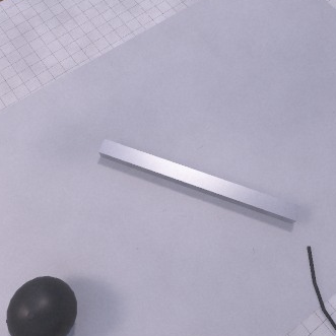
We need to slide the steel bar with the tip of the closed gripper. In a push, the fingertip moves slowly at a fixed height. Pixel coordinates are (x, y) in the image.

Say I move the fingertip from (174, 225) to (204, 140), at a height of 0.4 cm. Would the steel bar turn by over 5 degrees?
Yes.
